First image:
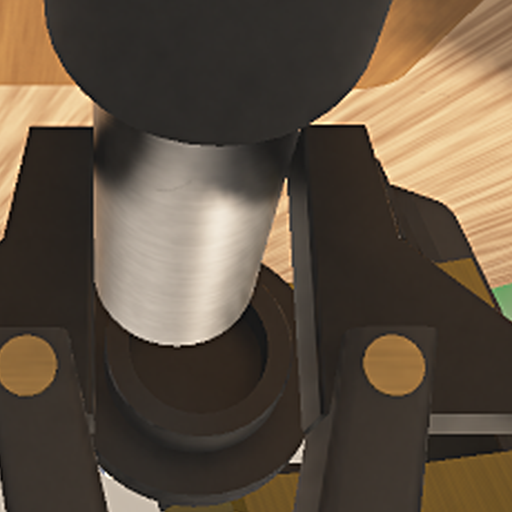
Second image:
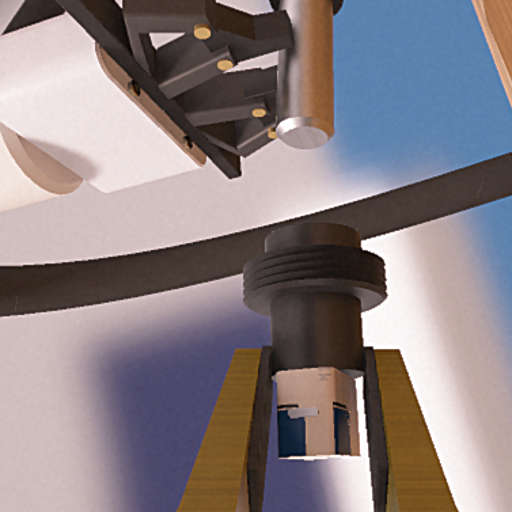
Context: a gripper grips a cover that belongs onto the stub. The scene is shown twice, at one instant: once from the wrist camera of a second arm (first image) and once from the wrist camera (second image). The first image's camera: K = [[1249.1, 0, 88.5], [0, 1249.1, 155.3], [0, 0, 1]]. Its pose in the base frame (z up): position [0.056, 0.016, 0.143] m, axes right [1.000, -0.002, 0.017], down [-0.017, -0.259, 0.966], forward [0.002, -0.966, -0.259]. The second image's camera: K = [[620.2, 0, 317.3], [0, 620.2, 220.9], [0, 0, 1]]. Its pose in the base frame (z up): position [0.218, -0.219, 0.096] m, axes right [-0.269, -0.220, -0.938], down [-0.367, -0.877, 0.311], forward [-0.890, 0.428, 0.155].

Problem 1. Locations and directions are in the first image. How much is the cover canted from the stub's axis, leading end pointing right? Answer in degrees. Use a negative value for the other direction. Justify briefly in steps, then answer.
Leading end at (198, 344)
50 mm back along its center line: (173, 433)
If it were straight, that would be at (177, 444)
The difference has a component of 5.7 px left
At about 5.89 px/mm, that's 5.7 / 5.89 = 1.0 mm
Its back end leans asin(1.0 / 50) = 1° that way, so its leading end points right
So: 1
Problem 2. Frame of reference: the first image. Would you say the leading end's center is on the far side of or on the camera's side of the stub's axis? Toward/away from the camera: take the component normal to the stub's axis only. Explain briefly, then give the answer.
The first image: leading end at (198, 344), stub at (173, 275)
The second image: leading end at (313, 239), stub at (305, 138)
Let g be the gap along the axis, d the offset away from the first image's camera, and s the offset to the right in the first image
s ≈ 4.4 mm
In the first image it looks 8.7 mm out along the axis: 0.39 g - 0.92 d + 0.04 s = 8.7
In the second image it looks 26.5 mm out along the axis: 0.87 g - 0.25 d - 0.44 s = 26.5
Solving: g = 34.2 mm, d = 5.2 mm
So: Far side
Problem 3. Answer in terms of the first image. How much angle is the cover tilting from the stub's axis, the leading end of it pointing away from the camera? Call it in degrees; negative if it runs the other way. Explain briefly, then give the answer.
Leading end at (198, 344)
50 mm back along its center line: (173, 433)
If it were straight, that would be at (177, 444)
The difference has a component of 9.8 px away from the camera
At about 5.76 px/mm, that's 9.8 / 5.76 = 1.7 mm
Its back end leans asin(1.7 / 50) = 2° that way, so its leading end points towards the camera
So: -2
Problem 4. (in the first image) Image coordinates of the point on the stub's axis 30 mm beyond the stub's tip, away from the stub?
(161, 364)
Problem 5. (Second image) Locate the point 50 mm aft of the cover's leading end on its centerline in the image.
(321, 439)
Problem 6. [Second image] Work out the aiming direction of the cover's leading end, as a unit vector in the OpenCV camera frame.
[-0.04, -0.92, 0.38]
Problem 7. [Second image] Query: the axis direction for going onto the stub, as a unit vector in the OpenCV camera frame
[0.00, -0.92, 0.38]
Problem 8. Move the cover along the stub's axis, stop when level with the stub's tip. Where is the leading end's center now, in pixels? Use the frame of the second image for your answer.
(313, 127)
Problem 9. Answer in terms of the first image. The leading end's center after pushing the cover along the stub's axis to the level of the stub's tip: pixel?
(220, 239)
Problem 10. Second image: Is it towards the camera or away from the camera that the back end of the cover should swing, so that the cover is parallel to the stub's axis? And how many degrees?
0°
